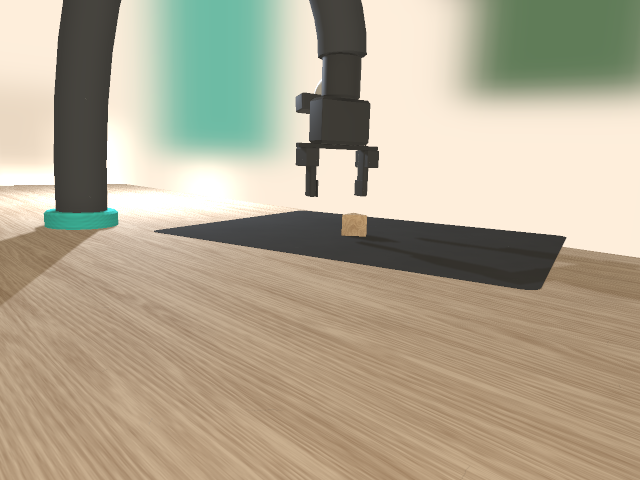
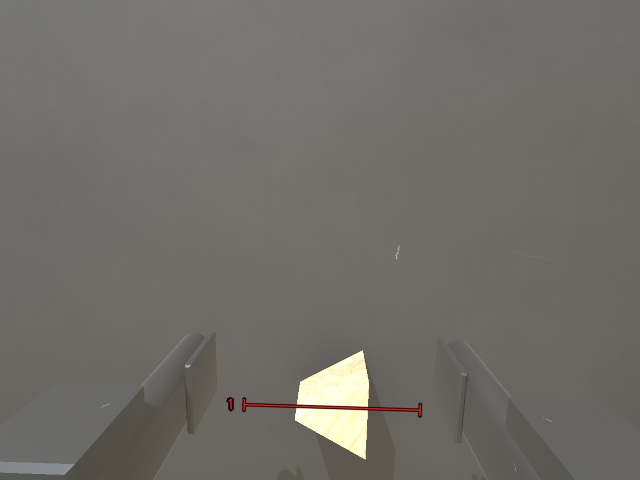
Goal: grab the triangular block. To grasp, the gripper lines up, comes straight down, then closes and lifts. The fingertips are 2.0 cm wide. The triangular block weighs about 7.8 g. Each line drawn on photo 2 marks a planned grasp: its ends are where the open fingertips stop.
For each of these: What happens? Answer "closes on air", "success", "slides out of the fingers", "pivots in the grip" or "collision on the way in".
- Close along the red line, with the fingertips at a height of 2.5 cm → success
